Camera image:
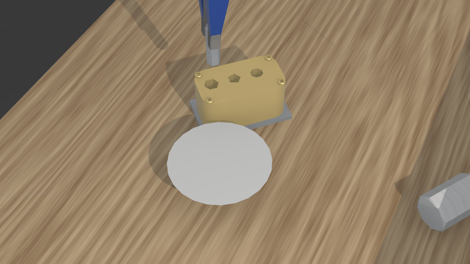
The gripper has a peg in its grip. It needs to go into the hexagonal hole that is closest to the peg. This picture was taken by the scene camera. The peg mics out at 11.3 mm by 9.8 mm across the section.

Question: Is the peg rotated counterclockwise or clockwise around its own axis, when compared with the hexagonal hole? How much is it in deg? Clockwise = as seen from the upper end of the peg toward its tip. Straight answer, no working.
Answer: 0 deg
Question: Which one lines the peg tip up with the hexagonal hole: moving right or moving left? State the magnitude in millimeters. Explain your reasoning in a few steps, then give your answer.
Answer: Tip at (213, 62), hexagonal hole at (211, 84)
Gap along the axis ≈ 28.5 mm
Pushed straight in, it lands at (214, 86)
Its miss has a component of 3.3 px right
Scale that way ≈ 1.16 px/mm
Offset = 3.3 / 1.16 = 2.8 mm
=> 2.8 mm left
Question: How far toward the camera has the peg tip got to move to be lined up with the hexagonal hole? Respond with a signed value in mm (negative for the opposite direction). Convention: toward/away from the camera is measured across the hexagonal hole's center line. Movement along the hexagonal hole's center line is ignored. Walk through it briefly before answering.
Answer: Tip at (213, 62), hexagonal hole at (211, 84)
Gap along the axis ≈ 28.5 mm
Pushed straight in, it lands at (214, 86)
Its miss has a component of 2.4 px toward the camera
Scale that way ≈ 0.83 px/mm
Offset = 2.4 / 0.83 = 2.9 mm
=> -2.9
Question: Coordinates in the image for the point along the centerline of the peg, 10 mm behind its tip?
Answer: (213, 53)
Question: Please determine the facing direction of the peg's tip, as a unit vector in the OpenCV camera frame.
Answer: [0.01, 0.65, 0.76]
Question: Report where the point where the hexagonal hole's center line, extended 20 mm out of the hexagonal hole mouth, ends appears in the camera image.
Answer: (210, 67)
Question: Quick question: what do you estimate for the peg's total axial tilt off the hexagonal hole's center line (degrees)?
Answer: 0
